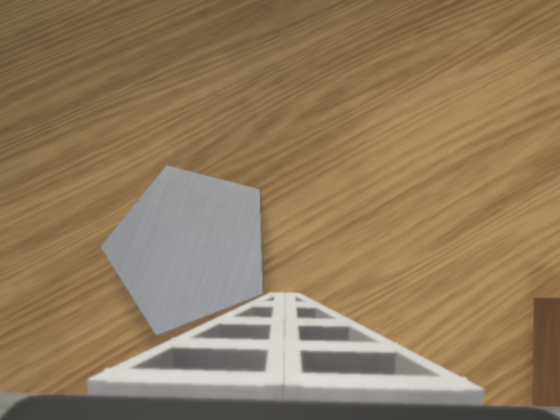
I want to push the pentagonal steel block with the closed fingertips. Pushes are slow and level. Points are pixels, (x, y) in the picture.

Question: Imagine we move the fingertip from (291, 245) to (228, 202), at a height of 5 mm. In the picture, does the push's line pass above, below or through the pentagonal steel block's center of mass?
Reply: Above it

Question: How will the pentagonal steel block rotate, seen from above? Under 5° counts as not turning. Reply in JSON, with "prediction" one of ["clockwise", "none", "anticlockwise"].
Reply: {"prediction": "anticlockwise"}
